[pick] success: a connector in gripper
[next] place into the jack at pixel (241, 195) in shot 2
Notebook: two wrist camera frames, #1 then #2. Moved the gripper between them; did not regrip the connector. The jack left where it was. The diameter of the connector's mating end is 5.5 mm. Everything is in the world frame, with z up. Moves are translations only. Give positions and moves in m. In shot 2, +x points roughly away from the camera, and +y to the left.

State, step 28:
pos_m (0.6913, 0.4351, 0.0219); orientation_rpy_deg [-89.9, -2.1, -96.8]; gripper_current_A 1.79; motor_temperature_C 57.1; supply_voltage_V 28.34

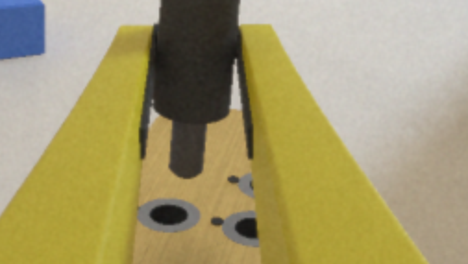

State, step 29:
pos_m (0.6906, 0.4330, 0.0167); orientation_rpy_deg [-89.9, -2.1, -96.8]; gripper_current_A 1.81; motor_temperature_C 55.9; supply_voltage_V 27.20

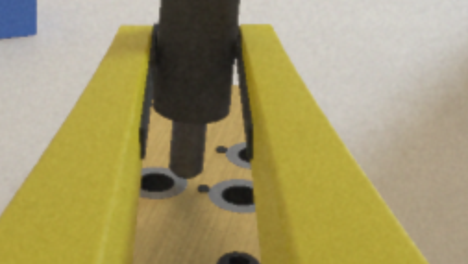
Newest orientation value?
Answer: [-89.9, -2.1, -96.8]

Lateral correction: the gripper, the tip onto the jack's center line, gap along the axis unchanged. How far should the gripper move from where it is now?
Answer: (-0.0044, -0.0082, 0.0000)

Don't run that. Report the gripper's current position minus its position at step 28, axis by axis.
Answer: (-0.0007, -0.0021, -0.0052)
